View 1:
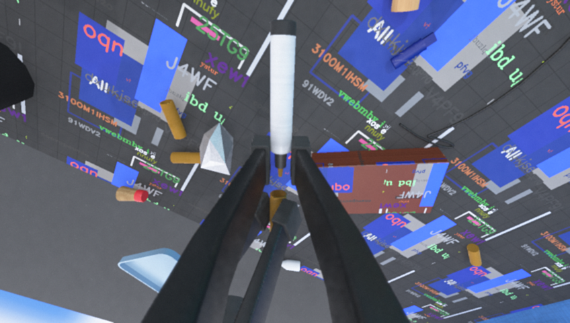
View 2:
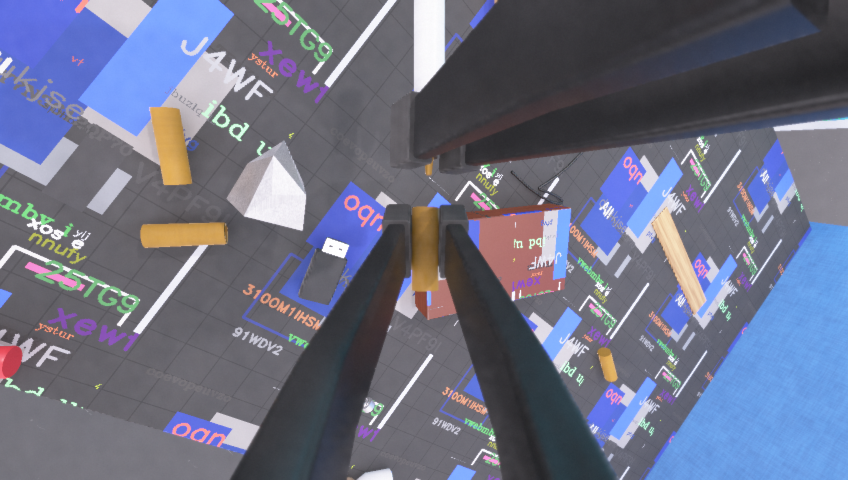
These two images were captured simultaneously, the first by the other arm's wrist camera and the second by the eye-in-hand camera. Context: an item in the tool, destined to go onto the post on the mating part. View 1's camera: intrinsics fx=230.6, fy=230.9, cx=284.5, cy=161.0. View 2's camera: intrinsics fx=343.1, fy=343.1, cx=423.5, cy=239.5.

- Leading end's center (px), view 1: [278, 193]
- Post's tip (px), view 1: [280, 176]
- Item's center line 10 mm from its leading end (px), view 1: [278, 205]
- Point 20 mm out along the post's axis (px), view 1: [279, 201]
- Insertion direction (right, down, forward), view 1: [0.03, -0.91, -0.41]
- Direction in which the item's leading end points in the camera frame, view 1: [0.03, -0.91, -0.41]
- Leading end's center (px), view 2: [425, 207]
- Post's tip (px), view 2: [428, 175]
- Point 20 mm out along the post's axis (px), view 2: [428, 220]
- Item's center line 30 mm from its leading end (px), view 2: [425, 276]
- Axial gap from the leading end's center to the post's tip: 14 mm
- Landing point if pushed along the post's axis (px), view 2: [425, 175]
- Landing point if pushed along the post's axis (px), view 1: [278, 175]
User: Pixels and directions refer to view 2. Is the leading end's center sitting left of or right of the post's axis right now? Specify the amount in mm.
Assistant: Left, 1 mm
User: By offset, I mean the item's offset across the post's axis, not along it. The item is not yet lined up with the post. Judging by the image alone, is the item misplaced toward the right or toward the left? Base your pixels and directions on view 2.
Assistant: Toward the left
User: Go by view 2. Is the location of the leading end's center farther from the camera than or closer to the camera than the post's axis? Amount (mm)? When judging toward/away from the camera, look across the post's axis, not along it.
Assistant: 0 mm
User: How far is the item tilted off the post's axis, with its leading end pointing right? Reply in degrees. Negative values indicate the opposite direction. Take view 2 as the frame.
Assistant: 0.0
